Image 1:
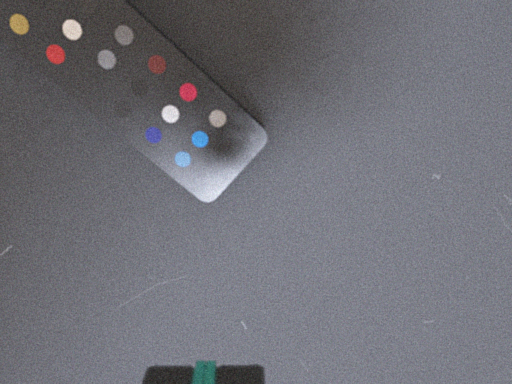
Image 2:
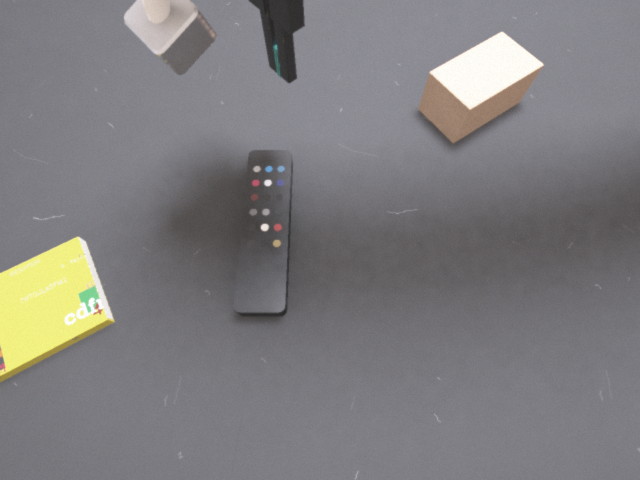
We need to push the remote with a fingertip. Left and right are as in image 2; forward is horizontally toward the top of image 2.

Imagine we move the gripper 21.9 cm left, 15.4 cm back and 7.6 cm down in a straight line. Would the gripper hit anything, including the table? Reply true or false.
false
